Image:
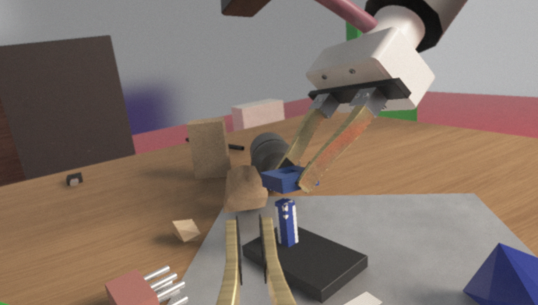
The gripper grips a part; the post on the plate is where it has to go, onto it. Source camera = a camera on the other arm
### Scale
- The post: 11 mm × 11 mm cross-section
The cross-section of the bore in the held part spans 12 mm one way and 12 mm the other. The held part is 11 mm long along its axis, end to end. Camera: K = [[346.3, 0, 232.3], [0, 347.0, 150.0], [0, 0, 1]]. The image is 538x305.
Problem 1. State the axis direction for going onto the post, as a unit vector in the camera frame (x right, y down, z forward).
[0.13, 0.95, 0.28]

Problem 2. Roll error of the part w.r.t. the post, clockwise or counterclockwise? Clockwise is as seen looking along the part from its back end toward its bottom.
Clockwise

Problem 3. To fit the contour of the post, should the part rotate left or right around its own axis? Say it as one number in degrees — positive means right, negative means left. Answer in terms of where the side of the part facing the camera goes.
14

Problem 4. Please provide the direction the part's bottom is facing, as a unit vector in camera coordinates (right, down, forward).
[0.13, 0.98, 0.13]

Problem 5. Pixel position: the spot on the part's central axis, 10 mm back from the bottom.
(288, 173)

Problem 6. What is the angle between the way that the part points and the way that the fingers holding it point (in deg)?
48 deg

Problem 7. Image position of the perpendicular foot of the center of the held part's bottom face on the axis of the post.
(283, 187)

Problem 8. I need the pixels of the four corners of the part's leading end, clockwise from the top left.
(261, 186), (296, 178), (320, 185), (282, 194)

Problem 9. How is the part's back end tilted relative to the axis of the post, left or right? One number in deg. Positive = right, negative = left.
-1

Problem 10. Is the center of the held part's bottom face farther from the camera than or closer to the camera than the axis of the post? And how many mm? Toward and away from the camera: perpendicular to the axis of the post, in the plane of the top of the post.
Farther, 2.3 mm

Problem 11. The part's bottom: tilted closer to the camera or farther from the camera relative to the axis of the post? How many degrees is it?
Closer, 9 deg

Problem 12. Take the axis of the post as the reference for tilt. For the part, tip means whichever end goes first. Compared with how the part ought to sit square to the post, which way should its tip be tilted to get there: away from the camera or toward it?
Away from the camera

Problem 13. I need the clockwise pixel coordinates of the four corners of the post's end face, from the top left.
(274, 202), (284, 197), (294, 200), (284, 205)

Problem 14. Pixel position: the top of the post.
(284, 201)

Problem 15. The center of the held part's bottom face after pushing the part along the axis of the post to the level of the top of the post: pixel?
(291, 199)

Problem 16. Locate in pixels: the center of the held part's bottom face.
(290, 185)
